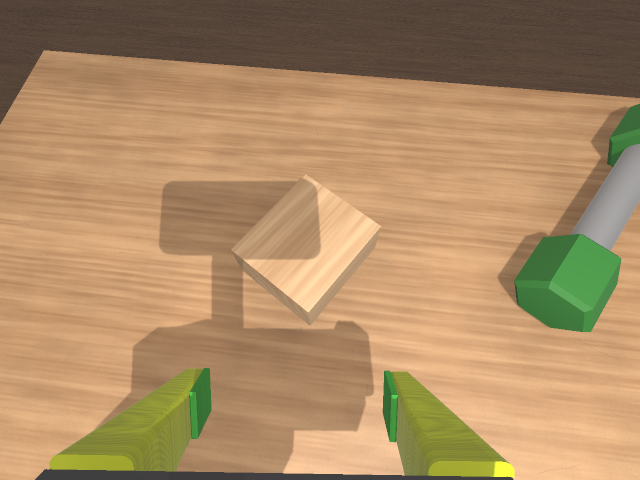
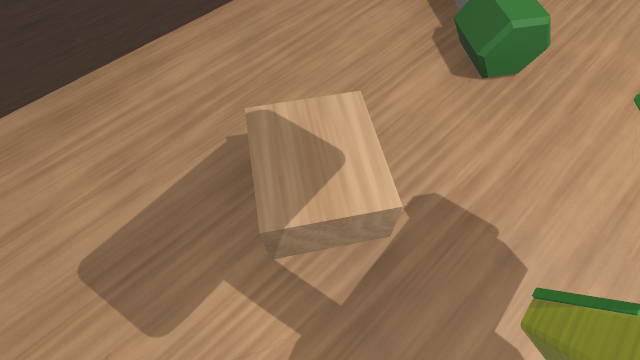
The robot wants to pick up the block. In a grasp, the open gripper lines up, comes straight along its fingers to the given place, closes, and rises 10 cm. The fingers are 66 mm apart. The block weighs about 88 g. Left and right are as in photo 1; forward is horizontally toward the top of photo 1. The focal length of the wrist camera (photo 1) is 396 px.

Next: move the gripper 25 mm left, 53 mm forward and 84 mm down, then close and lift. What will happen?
A finger hits the block on the way in.

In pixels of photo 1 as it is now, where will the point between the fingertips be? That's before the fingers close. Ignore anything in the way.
(267, 311)

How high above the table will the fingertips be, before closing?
8 mm
